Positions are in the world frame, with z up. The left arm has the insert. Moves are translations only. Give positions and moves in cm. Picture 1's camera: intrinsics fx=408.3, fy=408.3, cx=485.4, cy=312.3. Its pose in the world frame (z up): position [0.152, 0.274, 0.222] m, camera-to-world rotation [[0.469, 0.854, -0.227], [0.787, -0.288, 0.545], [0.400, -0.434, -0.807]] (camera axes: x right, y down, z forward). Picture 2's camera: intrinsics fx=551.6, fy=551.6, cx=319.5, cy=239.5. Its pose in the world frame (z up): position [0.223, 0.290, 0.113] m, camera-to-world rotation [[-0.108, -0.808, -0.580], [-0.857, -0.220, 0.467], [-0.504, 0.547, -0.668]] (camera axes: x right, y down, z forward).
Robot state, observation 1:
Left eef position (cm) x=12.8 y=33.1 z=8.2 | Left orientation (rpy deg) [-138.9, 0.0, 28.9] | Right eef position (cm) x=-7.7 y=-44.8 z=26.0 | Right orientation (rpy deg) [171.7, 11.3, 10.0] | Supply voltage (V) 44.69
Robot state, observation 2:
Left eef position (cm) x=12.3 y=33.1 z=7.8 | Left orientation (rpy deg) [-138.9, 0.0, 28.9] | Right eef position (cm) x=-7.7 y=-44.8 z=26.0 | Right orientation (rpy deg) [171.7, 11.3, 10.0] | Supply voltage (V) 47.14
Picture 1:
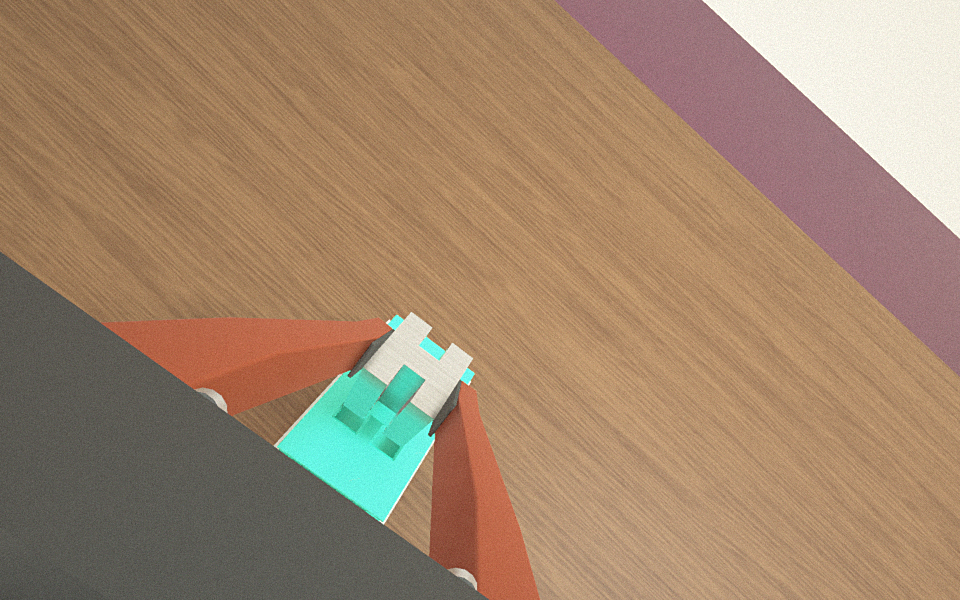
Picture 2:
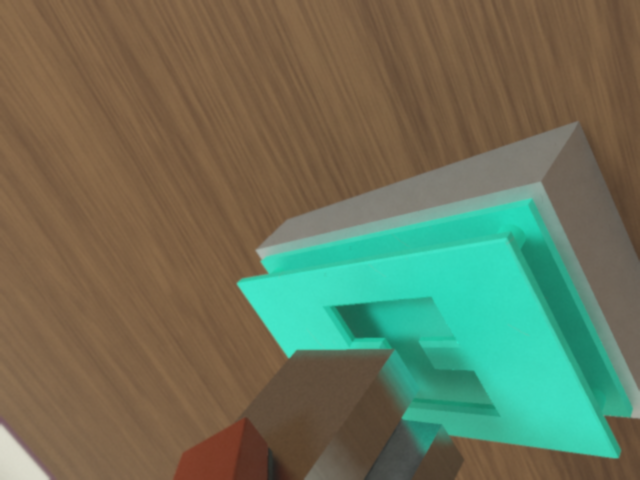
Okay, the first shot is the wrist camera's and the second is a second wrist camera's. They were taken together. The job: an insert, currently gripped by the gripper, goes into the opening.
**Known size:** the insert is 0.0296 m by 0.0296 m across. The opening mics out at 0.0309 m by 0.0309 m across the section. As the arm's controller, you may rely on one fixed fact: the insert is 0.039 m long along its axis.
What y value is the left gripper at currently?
33.1
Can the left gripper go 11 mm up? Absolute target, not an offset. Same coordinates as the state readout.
x=12.3 y=33.1 z=8.9
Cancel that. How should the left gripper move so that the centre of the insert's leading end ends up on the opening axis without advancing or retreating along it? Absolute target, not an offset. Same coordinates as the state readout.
x=12.3 y=33.1 z=7.8
